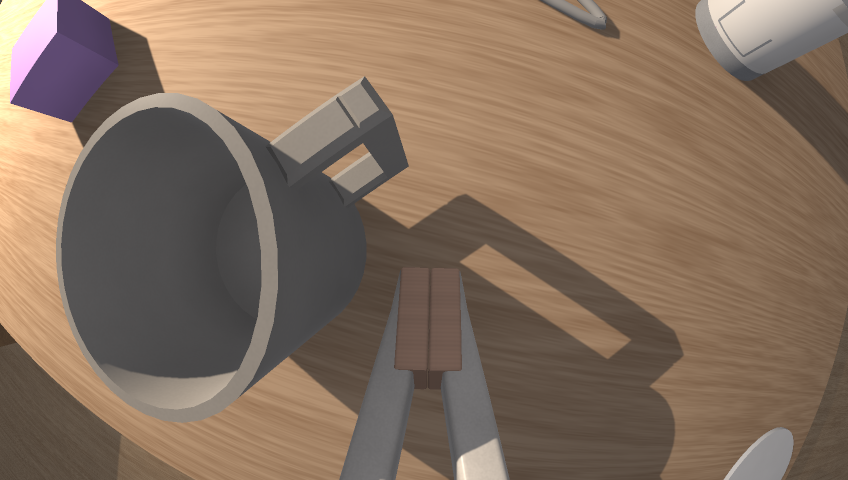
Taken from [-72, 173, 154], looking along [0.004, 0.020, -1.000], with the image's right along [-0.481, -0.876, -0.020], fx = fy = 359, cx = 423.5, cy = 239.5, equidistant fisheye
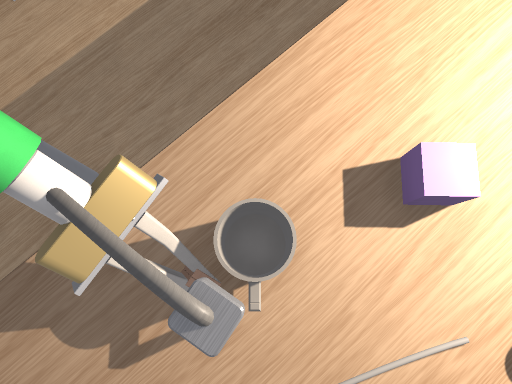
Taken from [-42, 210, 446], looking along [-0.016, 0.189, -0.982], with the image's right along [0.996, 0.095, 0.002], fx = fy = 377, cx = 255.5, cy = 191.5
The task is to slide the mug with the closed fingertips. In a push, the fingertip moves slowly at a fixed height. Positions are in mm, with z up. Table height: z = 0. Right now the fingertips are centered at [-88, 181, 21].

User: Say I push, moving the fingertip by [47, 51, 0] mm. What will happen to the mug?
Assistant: It slides along with almost no turn.
